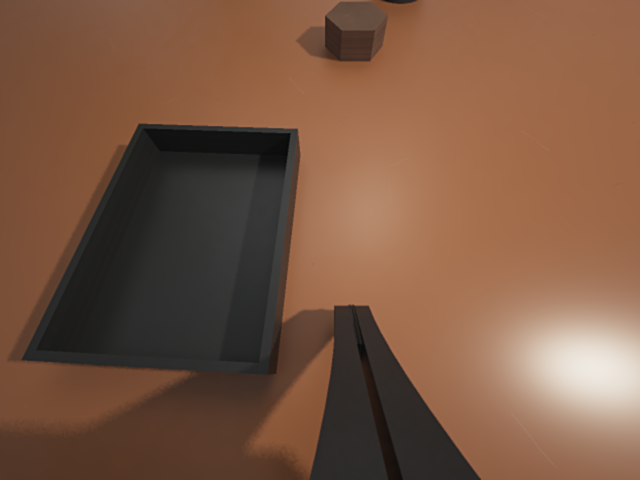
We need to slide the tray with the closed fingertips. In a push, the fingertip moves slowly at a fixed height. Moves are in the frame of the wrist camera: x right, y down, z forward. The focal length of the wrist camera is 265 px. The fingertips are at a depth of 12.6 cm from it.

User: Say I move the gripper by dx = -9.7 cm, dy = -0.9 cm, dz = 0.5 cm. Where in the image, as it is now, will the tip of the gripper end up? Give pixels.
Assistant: (153, 289)

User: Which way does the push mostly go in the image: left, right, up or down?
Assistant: left

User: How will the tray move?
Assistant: It slides, and turns clockwise by about 35° (seen from above).

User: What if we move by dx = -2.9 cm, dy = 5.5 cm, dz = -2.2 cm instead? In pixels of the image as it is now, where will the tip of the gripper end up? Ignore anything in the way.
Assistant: (282, 466)

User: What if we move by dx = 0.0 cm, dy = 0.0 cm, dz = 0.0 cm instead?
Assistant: (350, 311)

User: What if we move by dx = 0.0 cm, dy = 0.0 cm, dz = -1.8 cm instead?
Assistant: (355, 323)

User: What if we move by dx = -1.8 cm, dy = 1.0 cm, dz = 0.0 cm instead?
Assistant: (312, 332)
